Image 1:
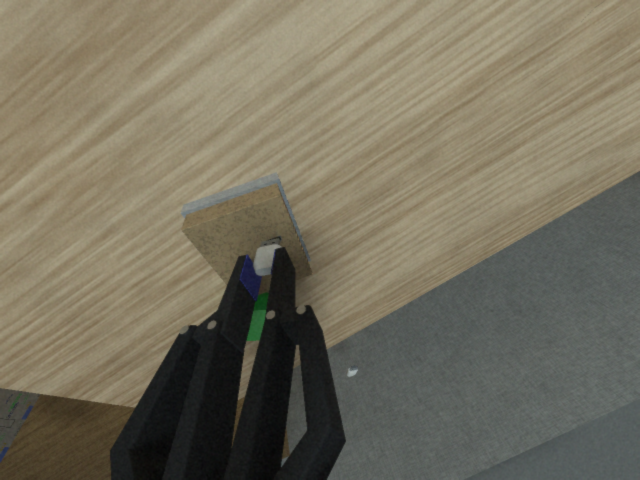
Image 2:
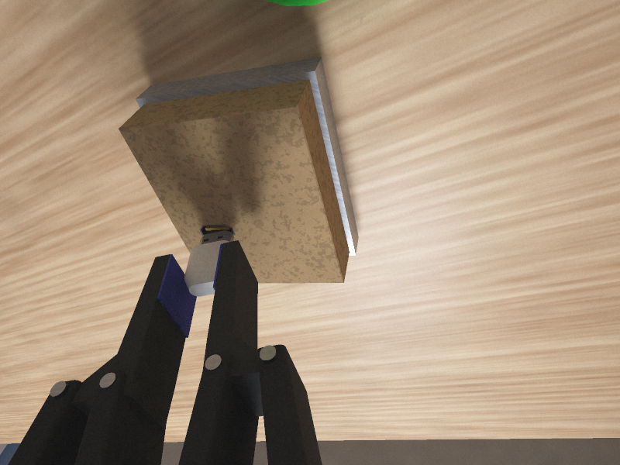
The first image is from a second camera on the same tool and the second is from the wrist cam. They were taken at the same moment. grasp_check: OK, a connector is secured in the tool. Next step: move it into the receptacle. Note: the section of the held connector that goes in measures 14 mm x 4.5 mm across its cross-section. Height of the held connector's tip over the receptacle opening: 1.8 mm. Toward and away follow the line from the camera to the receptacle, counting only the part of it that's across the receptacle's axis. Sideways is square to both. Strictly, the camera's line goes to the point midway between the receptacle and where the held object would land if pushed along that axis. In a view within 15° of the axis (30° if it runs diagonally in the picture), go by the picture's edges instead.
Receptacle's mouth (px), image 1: [272, 242]
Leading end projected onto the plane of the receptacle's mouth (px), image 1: [271, 240]
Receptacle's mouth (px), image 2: [216, 230]
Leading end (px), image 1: [271, 241]
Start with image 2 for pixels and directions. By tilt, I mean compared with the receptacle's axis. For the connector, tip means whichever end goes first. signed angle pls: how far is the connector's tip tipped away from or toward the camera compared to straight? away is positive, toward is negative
+8.6°
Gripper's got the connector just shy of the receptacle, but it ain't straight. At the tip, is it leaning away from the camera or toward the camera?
Away
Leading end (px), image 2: [216, 235]
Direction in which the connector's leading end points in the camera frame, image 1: [-0.04, -0.65, 0.76]
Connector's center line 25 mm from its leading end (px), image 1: [266, 266]
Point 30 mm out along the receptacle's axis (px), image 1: [276, 268]
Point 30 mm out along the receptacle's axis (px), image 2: [188, 283]
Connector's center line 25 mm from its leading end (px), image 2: [208, 279]
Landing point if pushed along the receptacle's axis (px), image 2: [218, 233]
